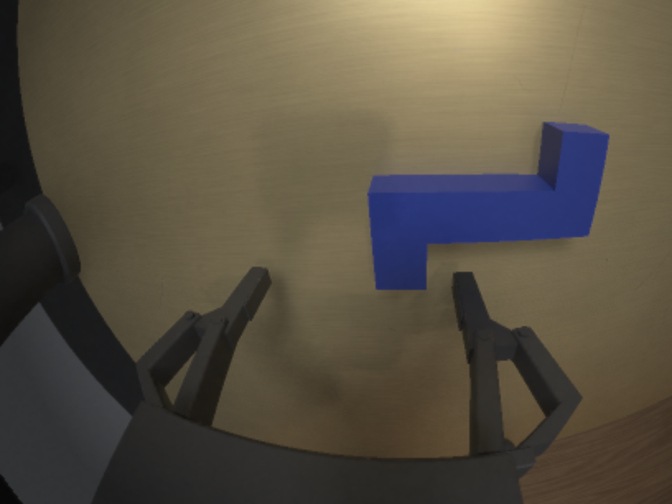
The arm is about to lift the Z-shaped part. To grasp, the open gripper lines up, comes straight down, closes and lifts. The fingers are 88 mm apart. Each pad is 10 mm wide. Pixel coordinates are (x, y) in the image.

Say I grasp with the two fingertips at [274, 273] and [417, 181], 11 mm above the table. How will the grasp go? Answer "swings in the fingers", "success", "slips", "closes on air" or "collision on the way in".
collision on the way in
